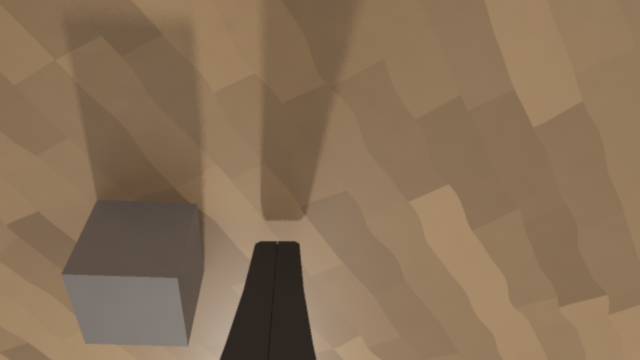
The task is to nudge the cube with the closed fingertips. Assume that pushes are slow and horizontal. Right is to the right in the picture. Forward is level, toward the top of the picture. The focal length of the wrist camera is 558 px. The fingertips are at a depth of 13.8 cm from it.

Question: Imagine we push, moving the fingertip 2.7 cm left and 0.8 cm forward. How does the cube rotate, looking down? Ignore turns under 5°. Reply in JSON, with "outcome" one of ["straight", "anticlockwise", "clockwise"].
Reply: {"outcome": "anticlockwise"}
